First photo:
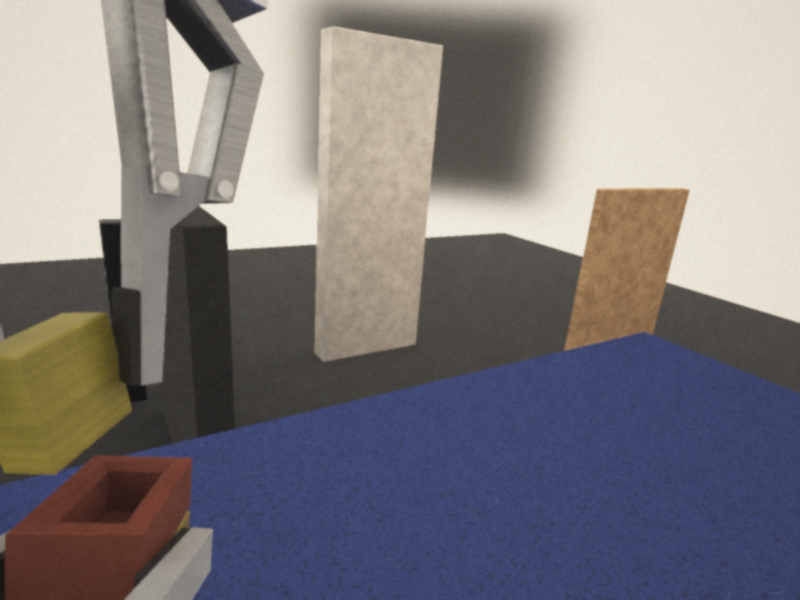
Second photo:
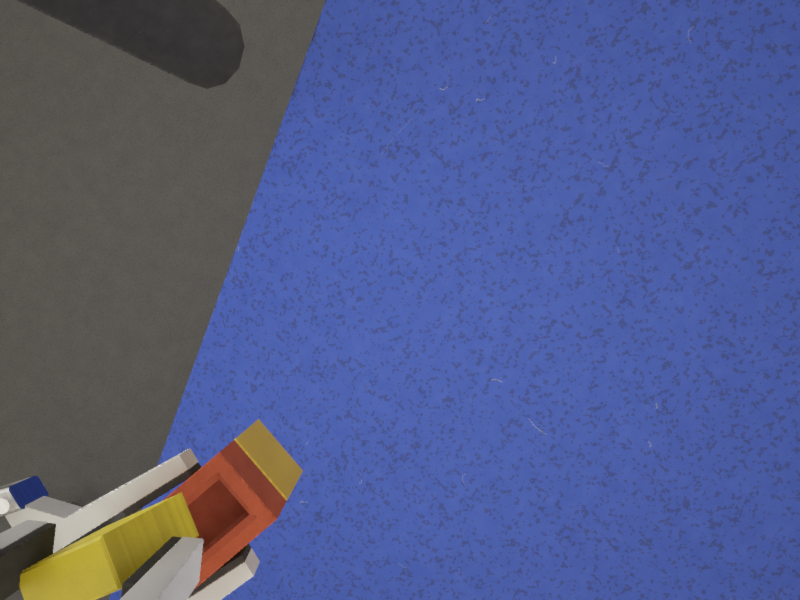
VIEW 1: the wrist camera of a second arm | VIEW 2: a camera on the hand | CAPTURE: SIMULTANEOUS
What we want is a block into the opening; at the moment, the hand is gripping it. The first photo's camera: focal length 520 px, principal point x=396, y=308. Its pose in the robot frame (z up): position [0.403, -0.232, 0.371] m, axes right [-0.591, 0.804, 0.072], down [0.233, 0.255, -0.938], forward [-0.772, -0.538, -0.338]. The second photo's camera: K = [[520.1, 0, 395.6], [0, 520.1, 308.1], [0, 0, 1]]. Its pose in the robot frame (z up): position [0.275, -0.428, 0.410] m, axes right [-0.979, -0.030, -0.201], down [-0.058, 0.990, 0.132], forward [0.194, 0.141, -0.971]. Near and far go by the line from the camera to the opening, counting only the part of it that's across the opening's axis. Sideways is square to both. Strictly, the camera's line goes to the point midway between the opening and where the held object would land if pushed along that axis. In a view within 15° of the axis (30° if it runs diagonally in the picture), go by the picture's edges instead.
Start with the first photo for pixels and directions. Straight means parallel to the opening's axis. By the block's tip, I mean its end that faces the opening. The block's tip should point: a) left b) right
a
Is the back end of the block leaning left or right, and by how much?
Left, 13°
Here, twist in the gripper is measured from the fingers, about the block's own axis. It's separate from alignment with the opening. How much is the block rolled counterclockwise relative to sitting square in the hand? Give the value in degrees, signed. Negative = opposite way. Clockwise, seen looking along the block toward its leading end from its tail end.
+32
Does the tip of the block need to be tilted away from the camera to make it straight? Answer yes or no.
no
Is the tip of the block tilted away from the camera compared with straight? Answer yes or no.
yes
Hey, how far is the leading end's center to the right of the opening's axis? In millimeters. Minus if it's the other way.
-8.4
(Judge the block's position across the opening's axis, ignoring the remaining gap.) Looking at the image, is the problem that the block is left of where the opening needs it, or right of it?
It's left of it.
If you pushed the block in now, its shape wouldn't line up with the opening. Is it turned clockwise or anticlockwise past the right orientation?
It's turned clockwise past it.
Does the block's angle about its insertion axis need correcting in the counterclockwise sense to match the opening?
Yes.
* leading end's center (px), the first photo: x=74, y=440
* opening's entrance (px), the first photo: x=115, y=488
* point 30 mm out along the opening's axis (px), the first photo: x=118, y=364
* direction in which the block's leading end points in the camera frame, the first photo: [0.06, 0.95, 0.32]
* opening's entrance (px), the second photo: x=195, y=530
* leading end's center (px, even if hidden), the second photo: x=153, y=529
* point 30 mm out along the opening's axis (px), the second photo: x=146, y=587
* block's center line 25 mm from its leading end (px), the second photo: x=72, y=577
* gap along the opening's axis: 12.0 mm
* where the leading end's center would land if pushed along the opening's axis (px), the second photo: x=172, y=511
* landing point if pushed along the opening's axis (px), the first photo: x=73, y=490
